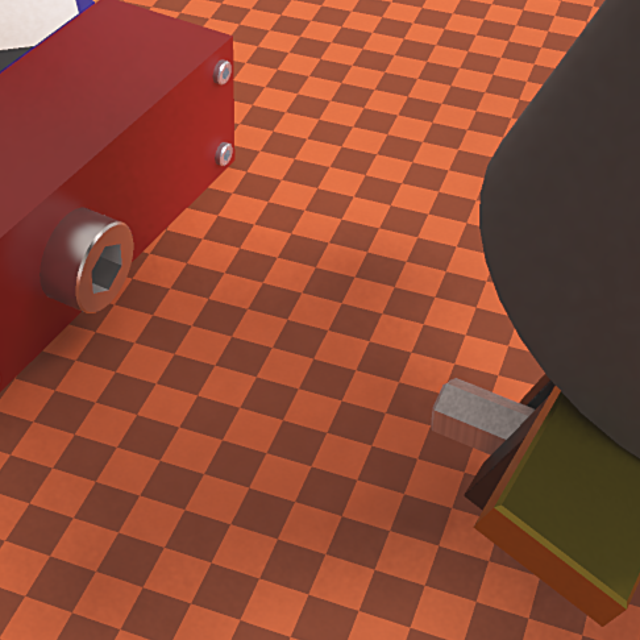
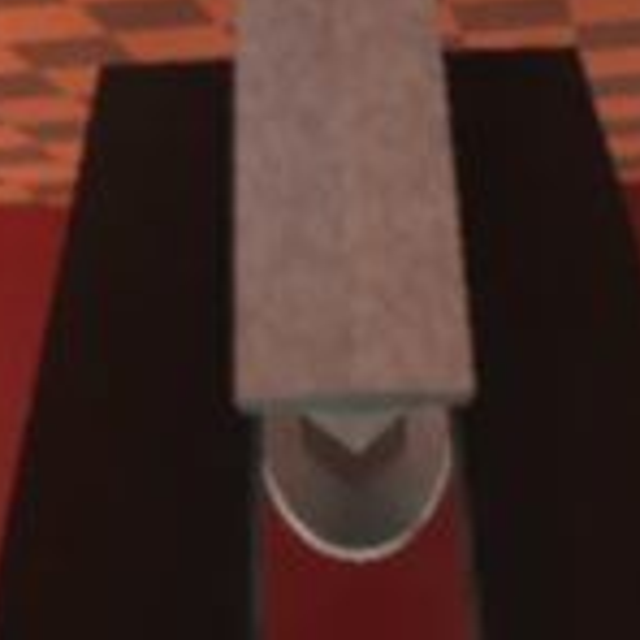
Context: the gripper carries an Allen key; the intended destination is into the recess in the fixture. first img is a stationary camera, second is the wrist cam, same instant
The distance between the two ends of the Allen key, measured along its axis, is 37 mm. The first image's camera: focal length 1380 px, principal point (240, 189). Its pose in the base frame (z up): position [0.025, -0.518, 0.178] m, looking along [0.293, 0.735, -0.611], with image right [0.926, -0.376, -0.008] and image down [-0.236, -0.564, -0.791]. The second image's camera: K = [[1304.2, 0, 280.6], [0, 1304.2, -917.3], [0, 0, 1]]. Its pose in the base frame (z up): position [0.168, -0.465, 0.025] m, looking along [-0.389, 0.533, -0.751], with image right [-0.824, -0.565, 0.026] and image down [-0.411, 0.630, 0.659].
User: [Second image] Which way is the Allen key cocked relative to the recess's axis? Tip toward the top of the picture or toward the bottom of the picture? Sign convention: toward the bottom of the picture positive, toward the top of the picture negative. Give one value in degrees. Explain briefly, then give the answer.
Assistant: Tip at (351, 328)
30 mm back along its center line: (346, 234)
If it were straight, that would be at (346, 234)
The difference has a component of 0.0 px toward the bottom of the picture
At about 34.29 px/mm, that's 0.0 / 34.29 = 0.0 mm
Its back end leans asin(0.0 / 30) = 0° that way
Answer: 0
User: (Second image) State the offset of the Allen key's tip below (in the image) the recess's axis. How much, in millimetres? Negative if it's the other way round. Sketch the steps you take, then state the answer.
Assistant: Tip at (351, 328), recess at (353, 408)
Gap along the axis ≈ 65.2 mm
Pushed straight in, it lands at (355, 418)
Its miss has a component of 10.4 px toward the bottom of the picture
Scale that way ≈ 16.41 px/mm
Offset = 10.4 / 16.41 = 0.6 mm
Answer: 0.6
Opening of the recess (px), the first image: (106, 268)
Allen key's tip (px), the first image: (440, 402)
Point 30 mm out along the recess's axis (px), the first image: (251, 327)
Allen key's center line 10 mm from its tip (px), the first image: (499, 426)
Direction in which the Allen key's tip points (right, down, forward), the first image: [-0.86, -0.31, 0.41]
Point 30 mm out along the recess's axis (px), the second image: (351, 374)
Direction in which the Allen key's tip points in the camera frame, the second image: [0.04, 0.75, 0.66]
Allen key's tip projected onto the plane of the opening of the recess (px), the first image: (106, 266)
